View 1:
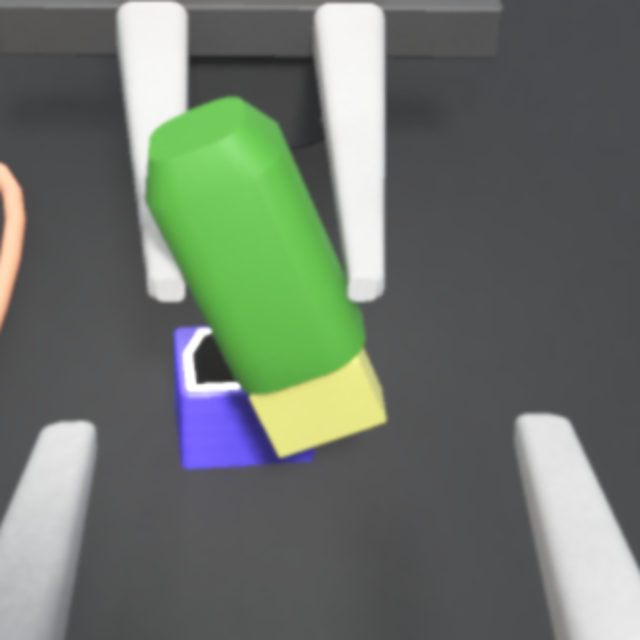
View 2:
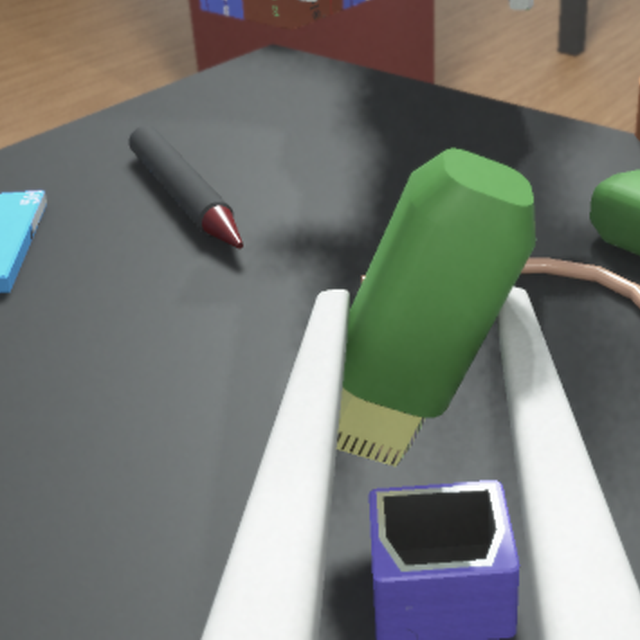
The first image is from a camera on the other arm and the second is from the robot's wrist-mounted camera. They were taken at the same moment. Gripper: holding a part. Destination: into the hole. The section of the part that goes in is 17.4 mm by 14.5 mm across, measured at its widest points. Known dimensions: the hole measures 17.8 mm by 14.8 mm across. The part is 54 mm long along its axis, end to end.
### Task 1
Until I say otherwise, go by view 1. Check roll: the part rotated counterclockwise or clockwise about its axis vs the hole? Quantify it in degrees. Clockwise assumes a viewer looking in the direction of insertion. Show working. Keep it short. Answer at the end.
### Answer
Across its leading end, its midline runs from [278, 429] to [382, 394]
Matched to the hole, that would run from [279, 432] to [381, 391]
So it's rolled about 4° clockwise
Answer: 4° clockwise

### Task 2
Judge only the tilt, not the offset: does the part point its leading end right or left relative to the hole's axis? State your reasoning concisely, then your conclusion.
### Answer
Leading end at [330, 412]
50 mm back along its center line: [206, 151]
If it were straight, that would be at [345, 128]
The difference has a component of 138.2 px left
At about 7.09 px/mm, that's 138.2 / 7.09 = 19.5 mm
Its rear end leans asin(19.5 / 50) = 23° that way, so its leading end points right
Answer: right

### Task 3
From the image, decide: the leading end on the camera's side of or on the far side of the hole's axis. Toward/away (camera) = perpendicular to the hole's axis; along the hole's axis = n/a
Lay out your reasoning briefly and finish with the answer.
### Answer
View 1: leading end at [330, 412], hole at [244, 357]
View 2: leading end at [363, 428], hole at [440, 526]
Let g be the gap along the axis, d the offset away from view 1's camera, and s the offset to the right in view 1
s ≈ 14.3 mm
In view 1 it looks -8.4 mm out along the axis: 0.81 g + 0.58 d - 0.02 s = -8.4
In view 2 it looks 16.4 mm out along the axis: 0.69 g - 0.72 d + 0.03 s = 16.4
Solving: g = 3.5 mm, d = -18.8 mm
Answer: camera's side
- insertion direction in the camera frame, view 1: [-0.03, 0.84, 0.55]
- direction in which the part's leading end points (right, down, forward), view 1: [0.36, 0.78, 0.52]
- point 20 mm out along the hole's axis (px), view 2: [440, 430]
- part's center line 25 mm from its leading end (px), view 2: [417, 321]
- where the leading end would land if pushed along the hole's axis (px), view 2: [364, 443]
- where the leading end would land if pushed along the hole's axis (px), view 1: [329, 429]
